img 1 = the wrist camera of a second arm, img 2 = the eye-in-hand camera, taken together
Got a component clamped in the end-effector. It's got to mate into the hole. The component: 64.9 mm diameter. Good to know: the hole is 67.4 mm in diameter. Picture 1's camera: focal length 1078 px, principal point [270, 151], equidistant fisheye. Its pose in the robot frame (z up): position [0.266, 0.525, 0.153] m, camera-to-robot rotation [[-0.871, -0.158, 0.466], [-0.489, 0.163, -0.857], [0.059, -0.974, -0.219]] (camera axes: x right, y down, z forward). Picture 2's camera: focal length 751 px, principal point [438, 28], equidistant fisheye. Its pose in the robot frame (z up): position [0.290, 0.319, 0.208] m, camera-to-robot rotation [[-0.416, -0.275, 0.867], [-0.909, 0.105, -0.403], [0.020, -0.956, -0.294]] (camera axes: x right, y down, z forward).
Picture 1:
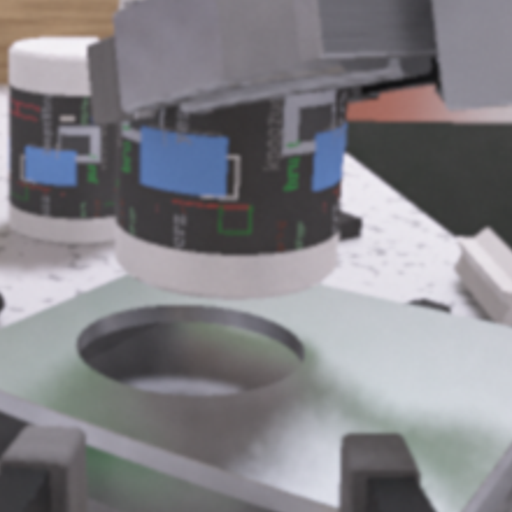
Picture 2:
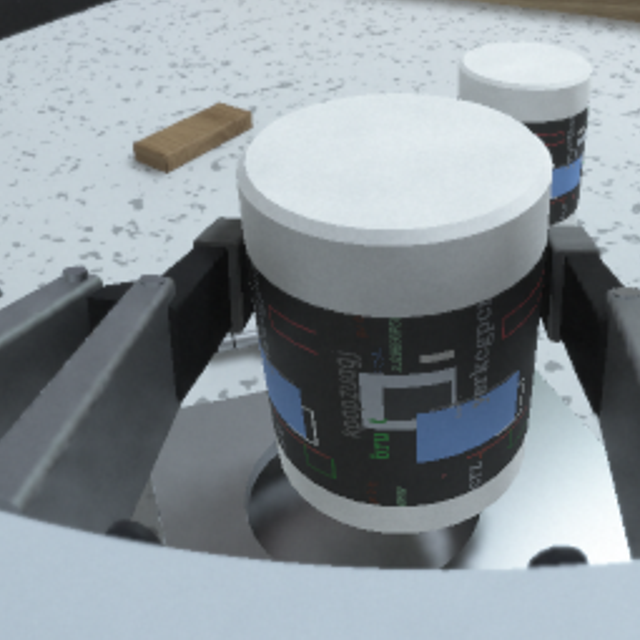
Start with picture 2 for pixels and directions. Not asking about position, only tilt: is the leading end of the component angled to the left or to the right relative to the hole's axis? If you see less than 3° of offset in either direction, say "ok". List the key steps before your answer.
Leading end at [402, 440]
50 mm back along its center line: [397, 295]
If it were straight, that would be at [400, 295]
The difference has a component of 3.0 px to the left
At about 4.41 px/mm, that's 3.0 / 4.41 = 0.7 mm
Its rear end leans asin(0.7 / 50) = 1° that way, so its leading end points to the right
Final answer: ok
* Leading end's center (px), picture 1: [225, 262]
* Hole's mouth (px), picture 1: [190, 345]
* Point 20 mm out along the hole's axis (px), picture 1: [193, 281]
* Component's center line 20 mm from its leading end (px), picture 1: [228, 196]
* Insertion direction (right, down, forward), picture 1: [-0.06, 0.97, 0.22]
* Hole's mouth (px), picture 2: [362, 493]
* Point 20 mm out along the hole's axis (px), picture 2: [359, 449]
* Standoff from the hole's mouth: 24.1 mm
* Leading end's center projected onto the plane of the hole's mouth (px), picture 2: [402, 493]
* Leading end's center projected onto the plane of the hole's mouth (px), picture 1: [222, 338]
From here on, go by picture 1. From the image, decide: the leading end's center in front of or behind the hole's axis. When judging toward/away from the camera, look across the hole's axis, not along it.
Behind
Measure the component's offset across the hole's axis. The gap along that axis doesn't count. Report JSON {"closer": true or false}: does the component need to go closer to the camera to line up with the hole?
{"closer": true}
